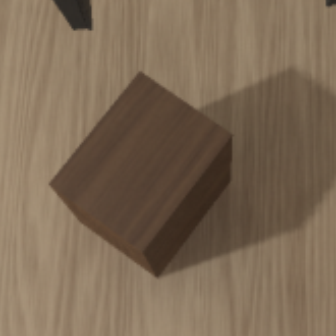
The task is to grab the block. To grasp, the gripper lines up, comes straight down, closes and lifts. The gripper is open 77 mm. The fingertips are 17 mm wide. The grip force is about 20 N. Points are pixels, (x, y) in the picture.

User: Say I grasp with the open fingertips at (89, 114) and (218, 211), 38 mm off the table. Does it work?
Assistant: Yes.
